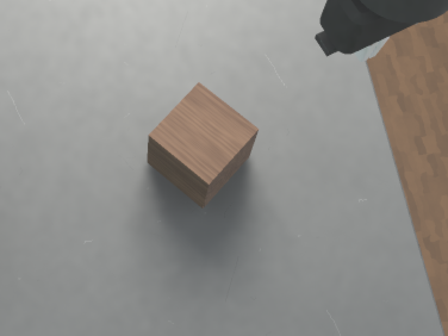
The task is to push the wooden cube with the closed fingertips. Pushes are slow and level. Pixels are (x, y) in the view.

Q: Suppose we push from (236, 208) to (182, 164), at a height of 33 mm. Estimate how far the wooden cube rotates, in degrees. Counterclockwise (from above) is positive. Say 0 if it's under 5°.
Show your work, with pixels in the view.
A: In the view, it goes mostly left.
The center of mass is at (200, 146).
The push's line passes below the center of mass.
Pushing left, below the center of mass, turns it clockwise.
Answer: -39
